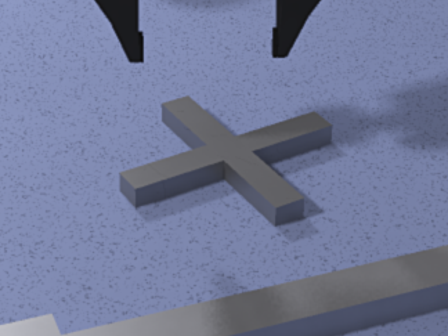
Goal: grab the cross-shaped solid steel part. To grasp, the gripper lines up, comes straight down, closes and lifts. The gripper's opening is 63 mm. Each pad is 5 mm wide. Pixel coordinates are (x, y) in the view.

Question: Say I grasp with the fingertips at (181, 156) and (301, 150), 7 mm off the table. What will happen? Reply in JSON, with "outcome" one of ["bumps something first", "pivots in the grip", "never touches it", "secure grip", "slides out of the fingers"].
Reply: {"outcome": "secure grip"}
